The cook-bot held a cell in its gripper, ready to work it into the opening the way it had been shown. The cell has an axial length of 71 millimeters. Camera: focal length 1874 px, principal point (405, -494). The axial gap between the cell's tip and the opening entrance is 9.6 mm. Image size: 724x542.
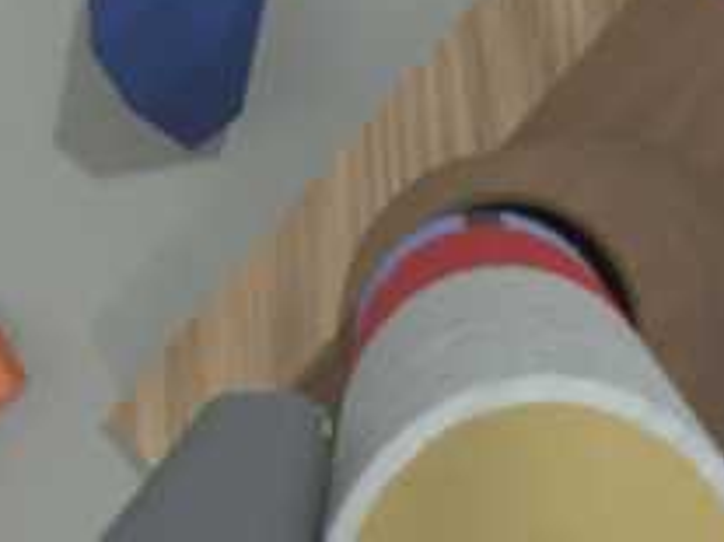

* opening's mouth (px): (507, 338)
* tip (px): (485, 351)
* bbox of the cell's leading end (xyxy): [354, 212, 616, 496]
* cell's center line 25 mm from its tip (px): (500, 418)
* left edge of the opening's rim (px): (383, 334)
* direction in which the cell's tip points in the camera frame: [0.00, 0.26, 0.97]
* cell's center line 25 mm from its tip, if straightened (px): (411, 397)
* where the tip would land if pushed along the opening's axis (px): (507, 337)
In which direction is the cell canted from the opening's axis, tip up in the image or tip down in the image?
up
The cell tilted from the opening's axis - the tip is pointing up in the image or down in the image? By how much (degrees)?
3° up
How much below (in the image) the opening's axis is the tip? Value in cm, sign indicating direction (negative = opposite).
0.0
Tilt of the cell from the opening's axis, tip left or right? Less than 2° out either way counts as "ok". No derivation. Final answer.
left
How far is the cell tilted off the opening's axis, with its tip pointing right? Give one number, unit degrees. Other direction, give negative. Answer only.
-14
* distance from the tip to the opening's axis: 0.0 cm
